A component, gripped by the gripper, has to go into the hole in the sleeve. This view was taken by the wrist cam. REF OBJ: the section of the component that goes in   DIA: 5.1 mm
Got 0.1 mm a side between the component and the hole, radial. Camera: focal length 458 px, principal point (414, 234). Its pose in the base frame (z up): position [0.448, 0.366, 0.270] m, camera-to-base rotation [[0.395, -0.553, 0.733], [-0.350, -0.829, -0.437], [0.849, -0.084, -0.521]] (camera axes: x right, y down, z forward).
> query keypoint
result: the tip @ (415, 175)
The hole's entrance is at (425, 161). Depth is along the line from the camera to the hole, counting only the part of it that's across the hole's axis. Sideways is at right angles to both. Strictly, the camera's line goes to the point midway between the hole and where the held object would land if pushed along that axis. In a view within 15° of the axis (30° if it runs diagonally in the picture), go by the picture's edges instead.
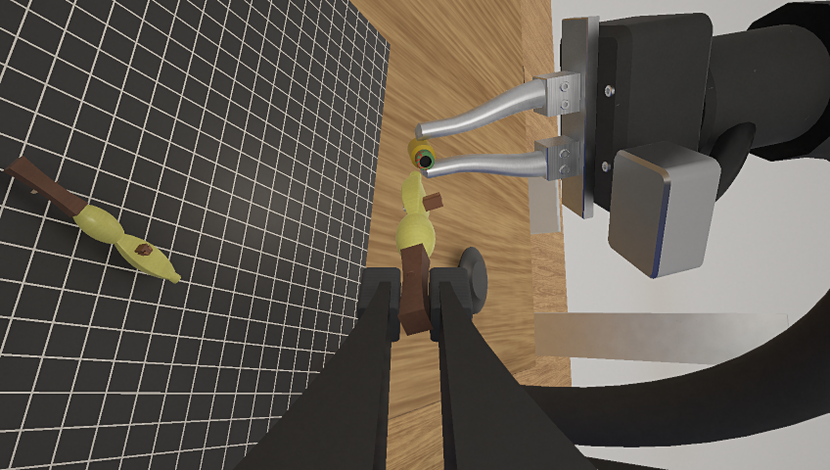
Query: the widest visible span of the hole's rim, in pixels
12

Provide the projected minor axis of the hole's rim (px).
12

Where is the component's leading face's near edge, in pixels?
(413, 171)

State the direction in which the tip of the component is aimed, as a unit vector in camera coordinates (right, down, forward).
[0.00, -0.54, 0.84]

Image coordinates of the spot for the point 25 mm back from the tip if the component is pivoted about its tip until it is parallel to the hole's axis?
(423, 196)

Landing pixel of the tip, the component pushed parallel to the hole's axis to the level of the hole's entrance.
(413, 170)

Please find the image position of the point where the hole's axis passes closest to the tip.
(428, 167)

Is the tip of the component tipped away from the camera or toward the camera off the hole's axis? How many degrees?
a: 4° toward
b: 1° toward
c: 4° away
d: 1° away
a

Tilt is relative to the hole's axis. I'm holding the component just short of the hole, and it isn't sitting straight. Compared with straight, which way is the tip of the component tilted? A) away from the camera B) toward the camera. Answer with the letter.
B

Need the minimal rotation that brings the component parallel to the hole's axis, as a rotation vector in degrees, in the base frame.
[-3, 9, -4]

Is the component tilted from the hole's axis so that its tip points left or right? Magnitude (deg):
9° right

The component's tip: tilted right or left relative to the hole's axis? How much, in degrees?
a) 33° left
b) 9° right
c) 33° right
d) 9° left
b

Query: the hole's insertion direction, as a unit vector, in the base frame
[0.84, 0.00, -0.54]

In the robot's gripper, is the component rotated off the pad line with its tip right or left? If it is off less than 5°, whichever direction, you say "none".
none

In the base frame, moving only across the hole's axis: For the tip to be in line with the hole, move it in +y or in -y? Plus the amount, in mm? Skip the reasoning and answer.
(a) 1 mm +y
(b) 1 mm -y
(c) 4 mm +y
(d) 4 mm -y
a

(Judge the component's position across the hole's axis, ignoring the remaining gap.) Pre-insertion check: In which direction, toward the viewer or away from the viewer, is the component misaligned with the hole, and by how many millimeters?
Away from the viewer, 1 mm

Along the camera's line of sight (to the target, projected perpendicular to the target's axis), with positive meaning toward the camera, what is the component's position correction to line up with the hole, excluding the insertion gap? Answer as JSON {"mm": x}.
{"mm": 1}
